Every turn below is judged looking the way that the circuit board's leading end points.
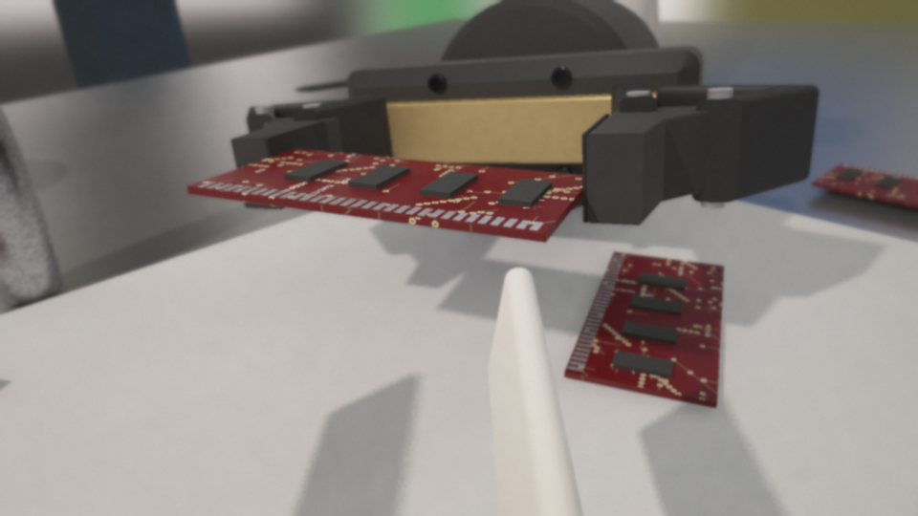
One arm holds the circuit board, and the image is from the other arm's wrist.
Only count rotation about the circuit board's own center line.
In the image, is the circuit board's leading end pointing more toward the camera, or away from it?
toward
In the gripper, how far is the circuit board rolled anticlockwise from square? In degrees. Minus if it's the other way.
4.6
